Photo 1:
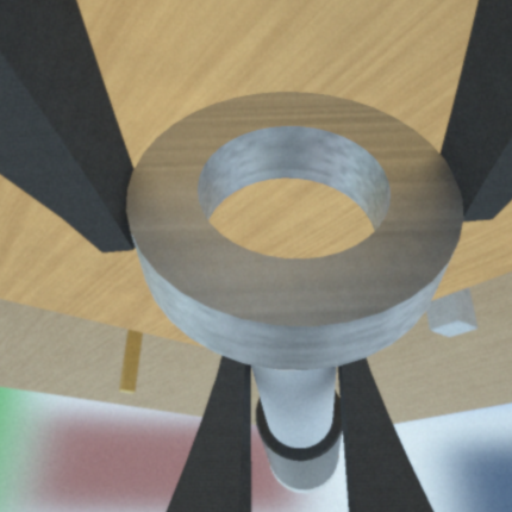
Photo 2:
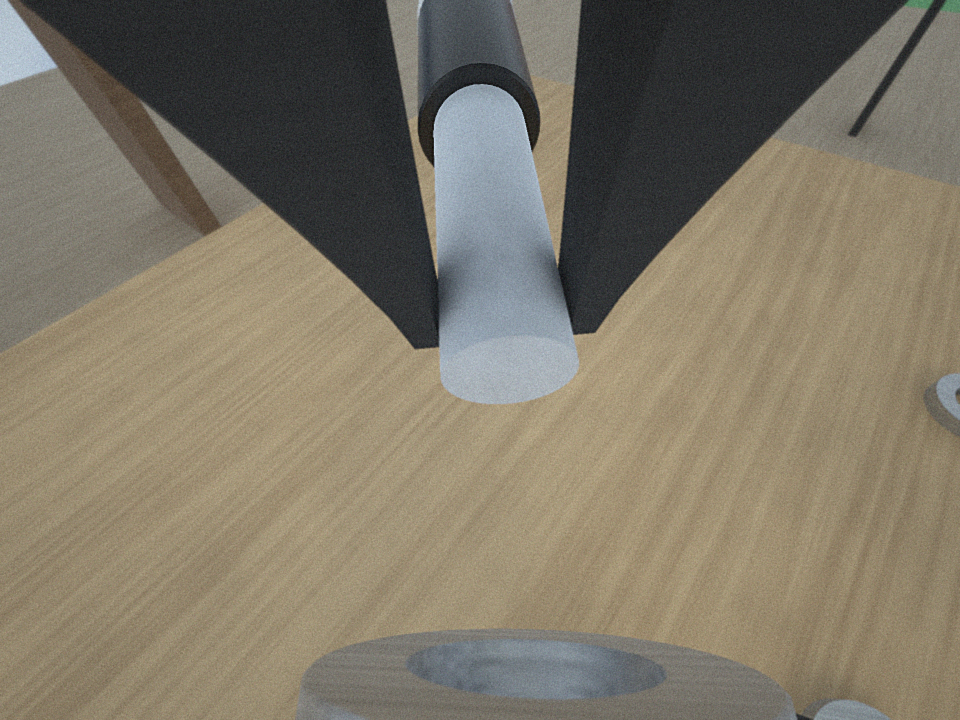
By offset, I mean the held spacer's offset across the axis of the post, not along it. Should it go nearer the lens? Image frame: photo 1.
No

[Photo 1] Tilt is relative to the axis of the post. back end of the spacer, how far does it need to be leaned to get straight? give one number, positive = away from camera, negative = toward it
-5°

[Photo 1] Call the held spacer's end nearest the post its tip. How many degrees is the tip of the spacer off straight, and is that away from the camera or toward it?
5°, toward the camera

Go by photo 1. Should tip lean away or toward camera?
away

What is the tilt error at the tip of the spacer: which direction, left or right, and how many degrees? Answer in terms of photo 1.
Left, 6°

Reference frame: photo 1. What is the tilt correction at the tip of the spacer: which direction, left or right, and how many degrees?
Right, 6°

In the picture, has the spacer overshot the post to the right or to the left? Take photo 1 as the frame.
It has overshot to the right.
